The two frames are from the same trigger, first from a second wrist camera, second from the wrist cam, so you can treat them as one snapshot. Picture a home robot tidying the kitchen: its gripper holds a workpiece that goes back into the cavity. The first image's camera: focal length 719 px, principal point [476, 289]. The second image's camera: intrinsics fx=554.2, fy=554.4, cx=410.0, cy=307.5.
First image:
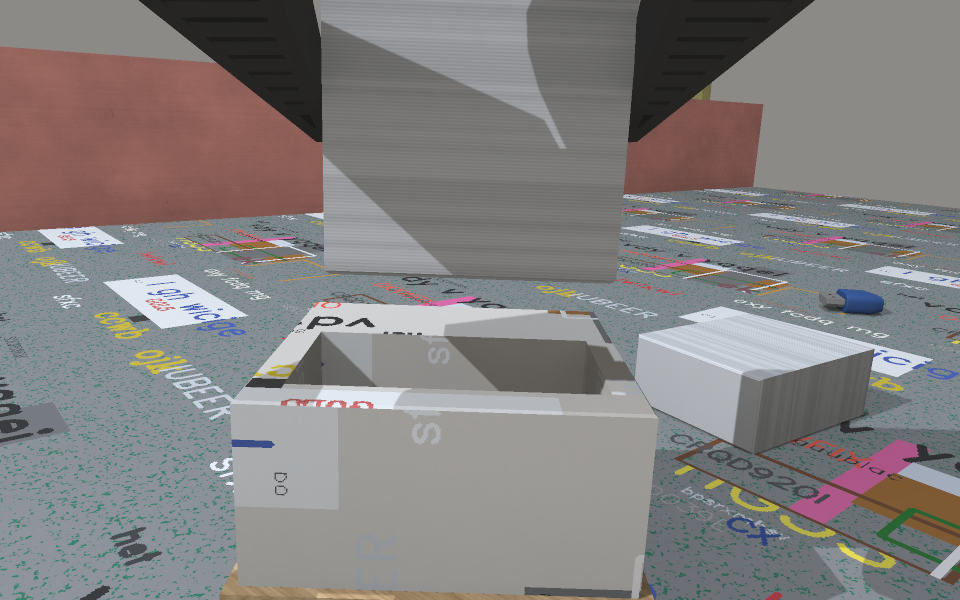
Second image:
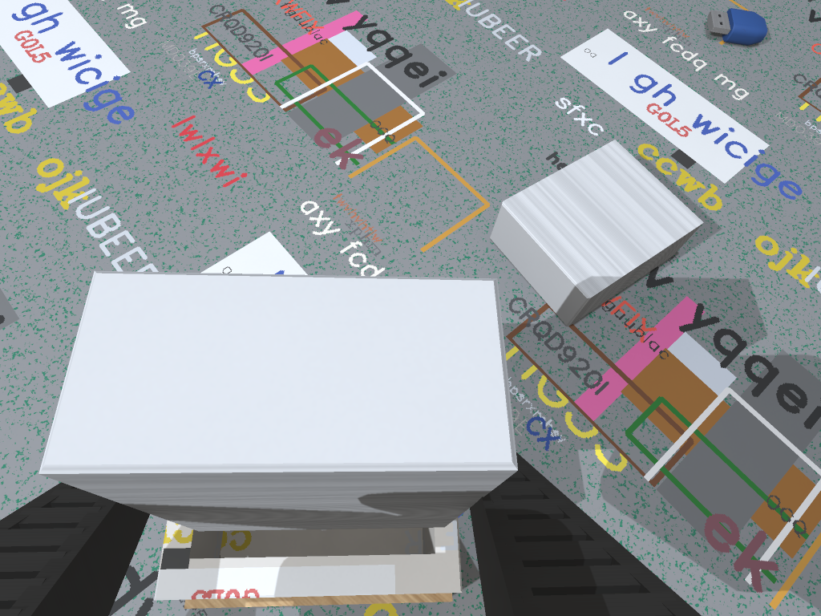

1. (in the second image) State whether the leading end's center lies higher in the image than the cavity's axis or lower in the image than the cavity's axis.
Higher
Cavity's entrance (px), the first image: [451, 360]
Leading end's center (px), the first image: [470, 265]
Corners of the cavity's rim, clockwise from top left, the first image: [321, 331], [586, 340], [612, 395], [283, 383]
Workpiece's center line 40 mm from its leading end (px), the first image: [479, 30]
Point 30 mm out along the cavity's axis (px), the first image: [456, 197]
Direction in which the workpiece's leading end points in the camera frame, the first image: [-0.04, 0.97, 0.23]
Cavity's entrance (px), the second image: [317, 487]
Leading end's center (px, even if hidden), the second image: [326, 469]
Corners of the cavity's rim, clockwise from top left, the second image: [208, 425], [430, 425], [435, 553], [189, 558]
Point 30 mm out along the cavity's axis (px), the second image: [306, 460]
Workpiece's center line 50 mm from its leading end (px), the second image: [303, 393]
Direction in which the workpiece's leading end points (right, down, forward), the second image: [-0.08, 0.45, 0.89]
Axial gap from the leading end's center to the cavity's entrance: 18 mm
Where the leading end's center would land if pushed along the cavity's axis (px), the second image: [330, 484]
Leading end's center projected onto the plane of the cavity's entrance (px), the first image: [467, 359]
